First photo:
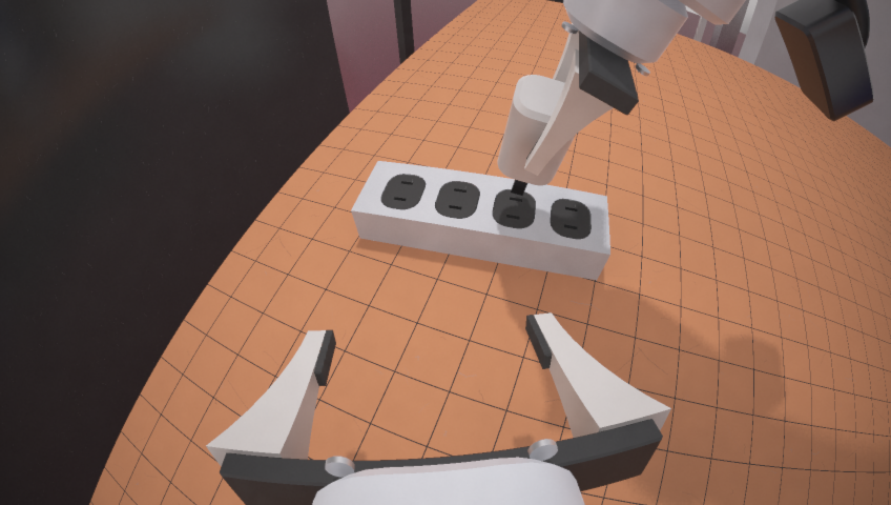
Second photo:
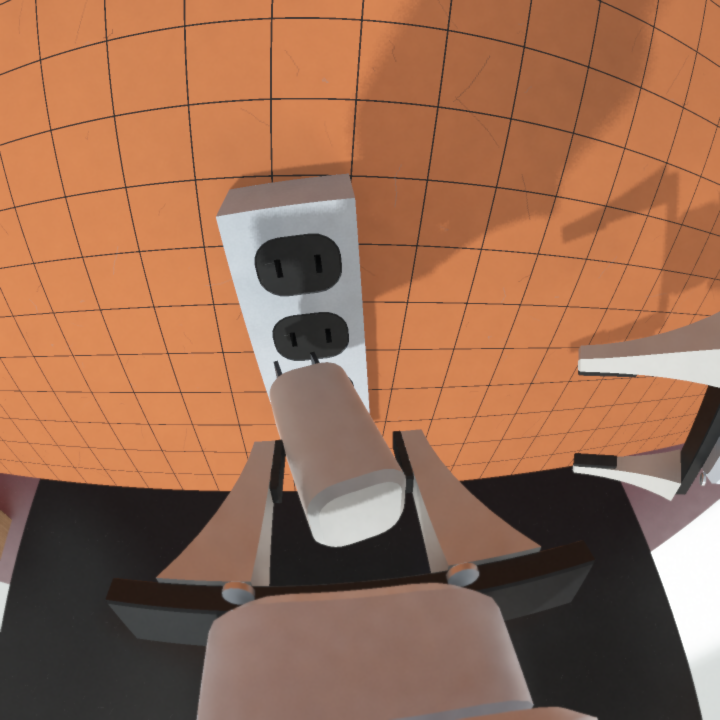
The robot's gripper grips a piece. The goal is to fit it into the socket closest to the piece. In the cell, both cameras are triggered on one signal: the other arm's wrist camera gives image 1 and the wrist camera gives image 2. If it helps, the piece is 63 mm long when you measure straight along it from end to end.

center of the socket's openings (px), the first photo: (514,207)
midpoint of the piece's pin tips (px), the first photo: (519,182)
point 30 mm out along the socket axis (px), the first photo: (521,163)
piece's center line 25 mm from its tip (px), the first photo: (529,154)
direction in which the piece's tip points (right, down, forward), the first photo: [-0.02, 0.34, 0.94]
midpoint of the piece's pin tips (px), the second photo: (294,363)
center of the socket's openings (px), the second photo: (310,337)
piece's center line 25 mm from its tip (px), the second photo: (315,411)
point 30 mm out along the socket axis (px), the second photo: (312,401)
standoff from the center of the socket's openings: 13 mm
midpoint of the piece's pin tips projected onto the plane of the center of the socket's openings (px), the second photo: (295,338)
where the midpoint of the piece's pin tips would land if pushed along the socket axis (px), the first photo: (516,200)
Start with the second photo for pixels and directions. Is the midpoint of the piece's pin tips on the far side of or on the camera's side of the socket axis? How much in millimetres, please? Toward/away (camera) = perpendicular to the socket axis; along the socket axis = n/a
1 mm to the far side
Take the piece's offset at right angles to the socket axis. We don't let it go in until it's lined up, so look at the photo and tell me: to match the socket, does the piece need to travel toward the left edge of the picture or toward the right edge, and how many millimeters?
Toward the right edge, 6 mm
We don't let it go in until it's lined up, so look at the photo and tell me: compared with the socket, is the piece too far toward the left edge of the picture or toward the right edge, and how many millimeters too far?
Toward the left edge, 6 mm
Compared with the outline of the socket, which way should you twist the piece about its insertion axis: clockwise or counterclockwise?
Twist it counterclockwise.
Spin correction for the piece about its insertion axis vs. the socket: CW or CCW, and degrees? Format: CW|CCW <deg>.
CCW 3
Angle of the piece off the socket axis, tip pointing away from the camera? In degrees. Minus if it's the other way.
9
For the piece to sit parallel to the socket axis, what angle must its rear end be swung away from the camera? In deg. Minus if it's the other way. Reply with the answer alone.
9
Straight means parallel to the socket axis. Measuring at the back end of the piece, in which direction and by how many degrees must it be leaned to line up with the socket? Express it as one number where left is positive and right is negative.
+14°
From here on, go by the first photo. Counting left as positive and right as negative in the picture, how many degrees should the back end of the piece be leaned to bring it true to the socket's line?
6°
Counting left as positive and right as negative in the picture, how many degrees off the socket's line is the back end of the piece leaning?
-6°
